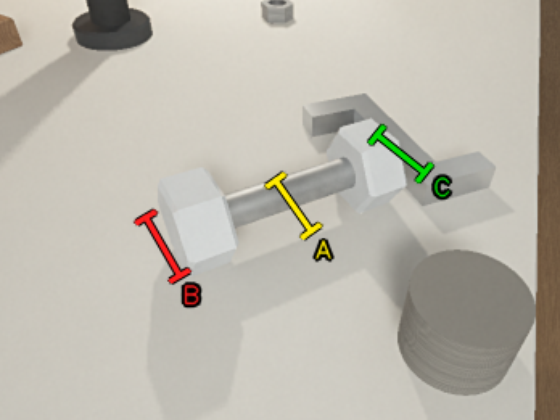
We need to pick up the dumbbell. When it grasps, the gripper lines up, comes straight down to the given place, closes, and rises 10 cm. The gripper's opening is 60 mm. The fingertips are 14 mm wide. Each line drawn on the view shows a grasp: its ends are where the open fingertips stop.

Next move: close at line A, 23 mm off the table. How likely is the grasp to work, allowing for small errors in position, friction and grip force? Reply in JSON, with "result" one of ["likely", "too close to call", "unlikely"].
{"result": "likely"}
